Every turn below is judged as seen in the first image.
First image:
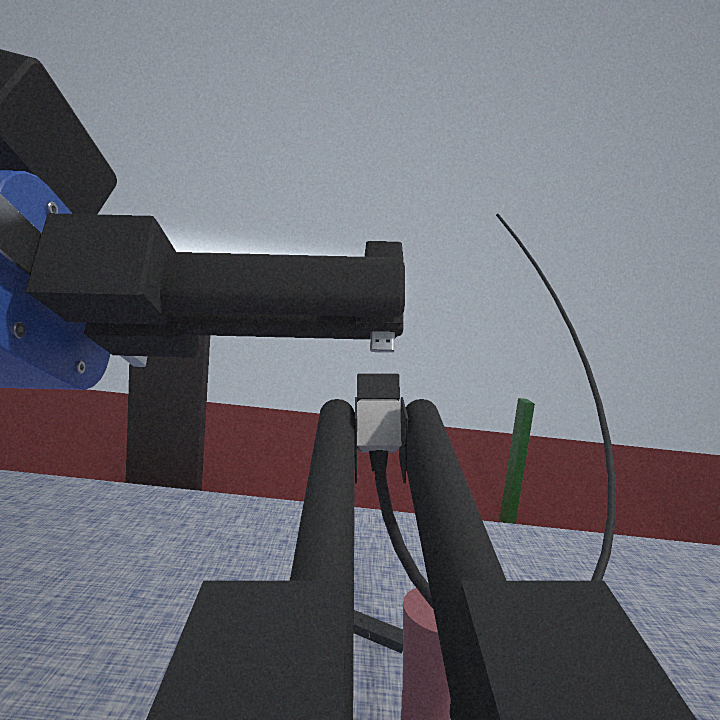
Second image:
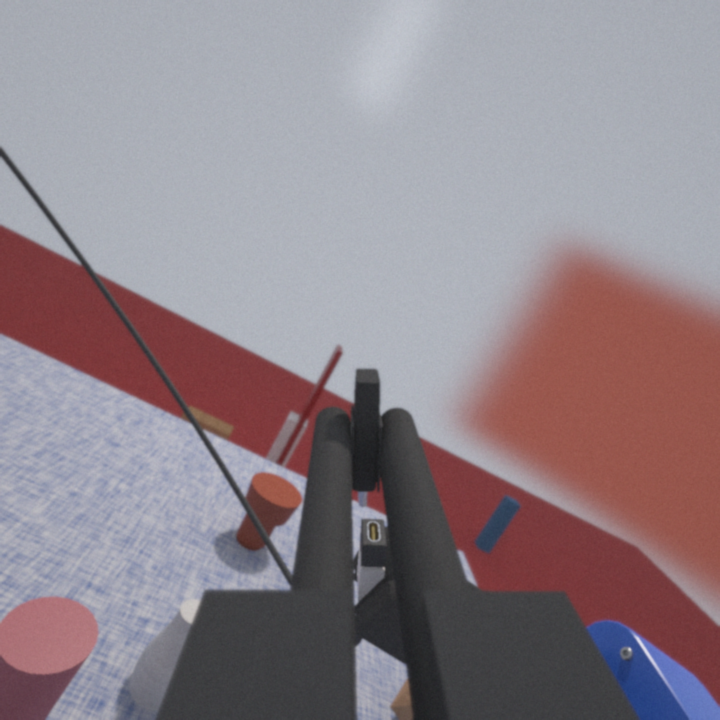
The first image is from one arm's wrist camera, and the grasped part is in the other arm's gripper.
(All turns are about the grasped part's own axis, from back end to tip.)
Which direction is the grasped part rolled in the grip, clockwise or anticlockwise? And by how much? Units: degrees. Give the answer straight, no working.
0°
